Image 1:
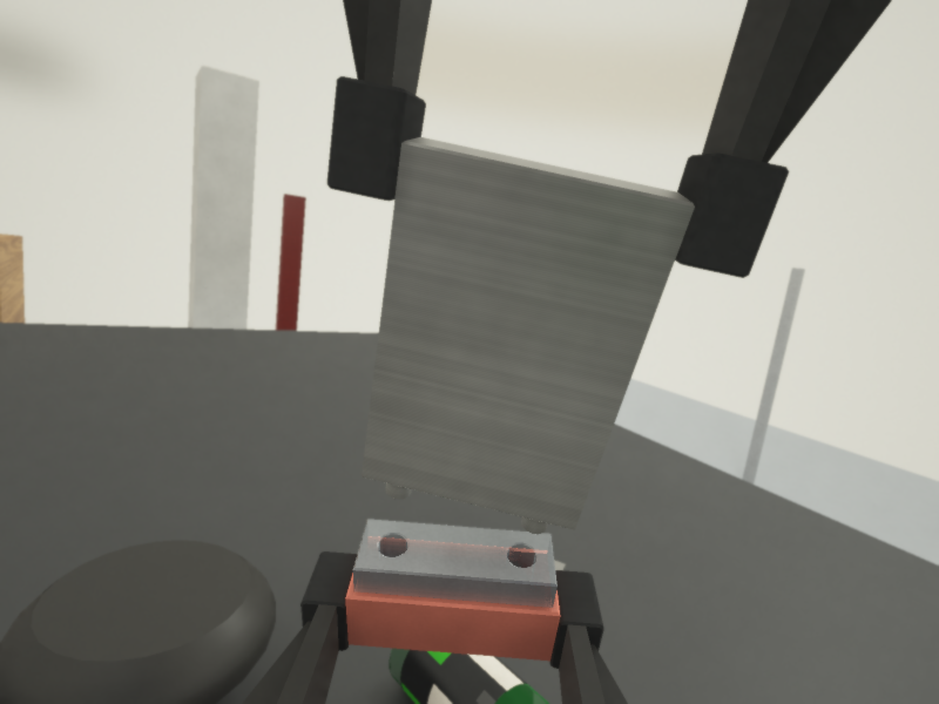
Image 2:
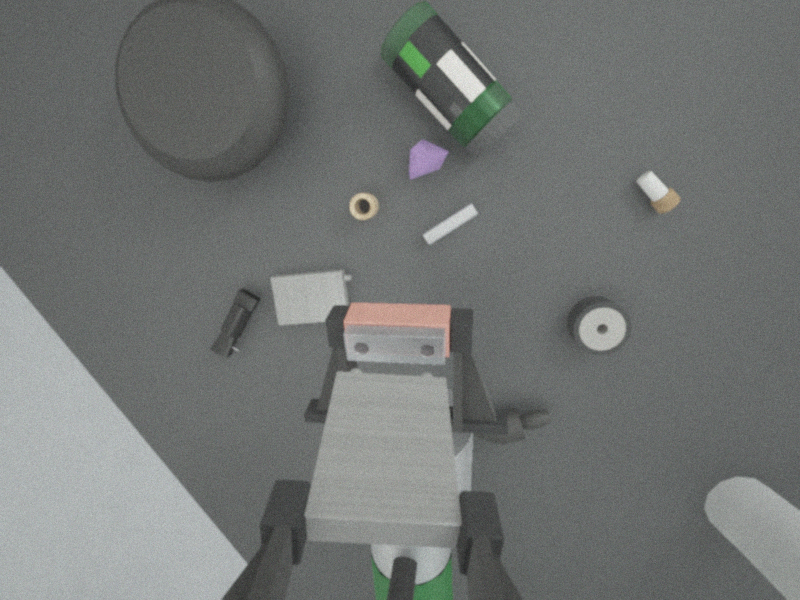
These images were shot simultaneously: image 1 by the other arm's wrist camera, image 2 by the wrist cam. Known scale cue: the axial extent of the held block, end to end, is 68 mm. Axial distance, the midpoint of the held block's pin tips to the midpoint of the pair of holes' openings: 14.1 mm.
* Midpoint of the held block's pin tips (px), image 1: [465, 509]
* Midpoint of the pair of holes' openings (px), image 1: [457, 549]
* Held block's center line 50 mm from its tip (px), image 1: [519, 282]
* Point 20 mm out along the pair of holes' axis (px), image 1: [462, 480]
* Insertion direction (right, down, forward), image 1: [-0.07, 0.88, 0.47]
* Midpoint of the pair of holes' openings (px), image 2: [394, 349]
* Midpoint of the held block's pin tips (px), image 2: [391, 374]
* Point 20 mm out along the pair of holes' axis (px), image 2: [386, 380]
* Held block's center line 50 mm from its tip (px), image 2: [385, 477]
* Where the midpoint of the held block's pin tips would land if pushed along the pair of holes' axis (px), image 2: [396, 353]
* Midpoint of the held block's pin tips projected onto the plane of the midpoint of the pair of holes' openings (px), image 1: [461, 557]

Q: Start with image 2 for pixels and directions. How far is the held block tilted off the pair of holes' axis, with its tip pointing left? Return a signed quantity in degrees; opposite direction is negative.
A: 6

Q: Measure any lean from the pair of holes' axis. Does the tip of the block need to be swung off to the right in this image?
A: Yes.

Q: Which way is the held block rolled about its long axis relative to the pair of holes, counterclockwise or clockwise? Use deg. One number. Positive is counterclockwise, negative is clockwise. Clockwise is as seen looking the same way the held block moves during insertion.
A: -6

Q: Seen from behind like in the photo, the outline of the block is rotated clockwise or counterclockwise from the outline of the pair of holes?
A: clockwise

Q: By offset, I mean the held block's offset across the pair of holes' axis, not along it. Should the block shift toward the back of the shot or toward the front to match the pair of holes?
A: Toward the front

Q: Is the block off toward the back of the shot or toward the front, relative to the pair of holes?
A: Toward the back

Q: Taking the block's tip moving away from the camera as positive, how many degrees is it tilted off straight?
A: 3°

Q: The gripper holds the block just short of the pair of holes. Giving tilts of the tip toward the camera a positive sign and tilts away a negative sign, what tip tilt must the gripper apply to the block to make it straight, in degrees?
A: +3°

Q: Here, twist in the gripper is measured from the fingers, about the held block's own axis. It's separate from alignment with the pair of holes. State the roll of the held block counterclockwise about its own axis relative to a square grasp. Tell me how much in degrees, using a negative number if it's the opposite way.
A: 0
